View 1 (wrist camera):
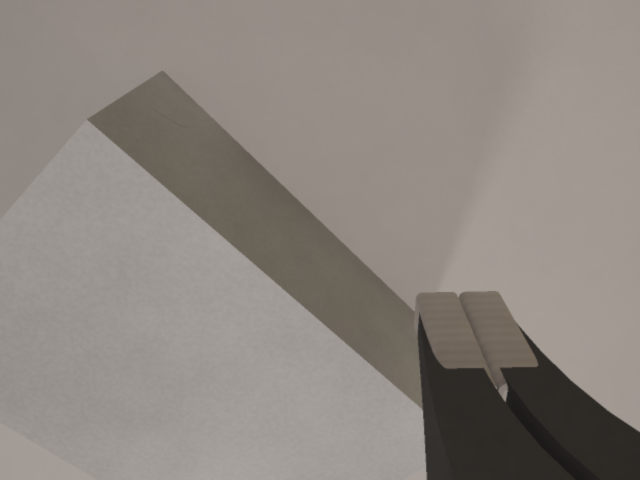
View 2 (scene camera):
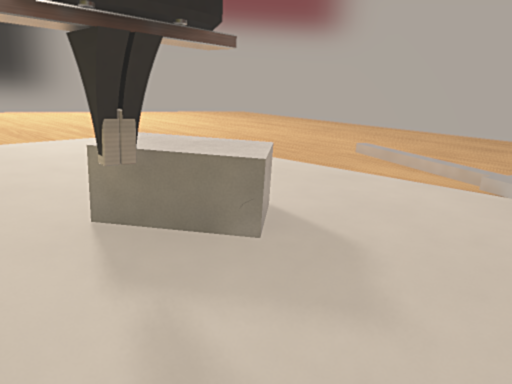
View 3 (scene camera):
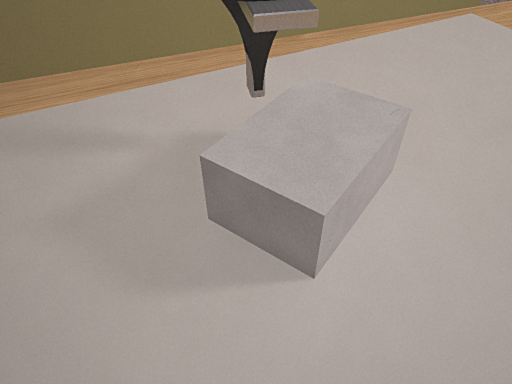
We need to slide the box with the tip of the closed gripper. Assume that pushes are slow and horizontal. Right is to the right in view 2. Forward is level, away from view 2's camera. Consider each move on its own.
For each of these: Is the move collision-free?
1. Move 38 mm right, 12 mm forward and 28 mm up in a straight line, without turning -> Yes.
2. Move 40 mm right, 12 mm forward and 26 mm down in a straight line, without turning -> No.
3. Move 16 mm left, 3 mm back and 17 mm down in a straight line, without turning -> Yes.
